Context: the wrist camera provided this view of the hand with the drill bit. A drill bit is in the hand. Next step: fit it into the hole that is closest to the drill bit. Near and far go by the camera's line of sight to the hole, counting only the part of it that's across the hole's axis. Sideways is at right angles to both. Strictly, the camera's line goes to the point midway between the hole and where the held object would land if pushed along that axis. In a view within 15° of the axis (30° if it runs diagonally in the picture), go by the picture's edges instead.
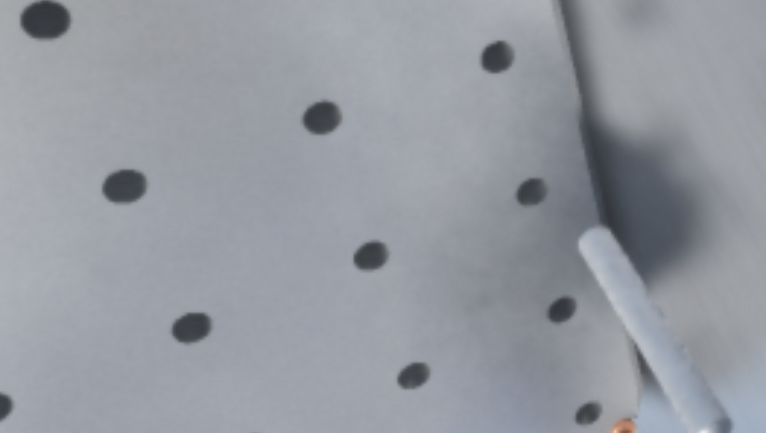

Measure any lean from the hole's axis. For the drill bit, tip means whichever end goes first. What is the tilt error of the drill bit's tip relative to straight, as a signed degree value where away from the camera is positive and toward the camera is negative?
-9°
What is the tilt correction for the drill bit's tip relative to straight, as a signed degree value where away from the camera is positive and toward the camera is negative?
+9°
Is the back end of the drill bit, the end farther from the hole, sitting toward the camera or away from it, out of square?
Away from it
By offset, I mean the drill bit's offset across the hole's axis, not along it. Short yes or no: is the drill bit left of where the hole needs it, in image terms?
Yes
